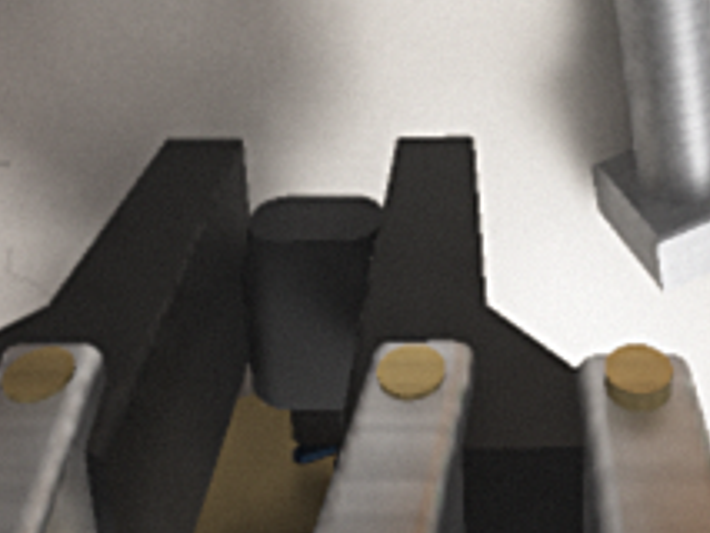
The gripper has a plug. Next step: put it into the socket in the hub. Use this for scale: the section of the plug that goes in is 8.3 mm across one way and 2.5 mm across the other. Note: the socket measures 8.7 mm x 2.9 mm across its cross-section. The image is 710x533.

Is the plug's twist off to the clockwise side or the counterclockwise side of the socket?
clockwise
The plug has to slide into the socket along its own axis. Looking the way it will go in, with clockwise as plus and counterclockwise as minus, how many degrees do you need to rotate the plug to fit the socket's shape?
-23°
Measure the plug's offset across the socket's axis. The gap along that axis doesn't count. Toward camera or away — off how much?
1 mm toward the camera.
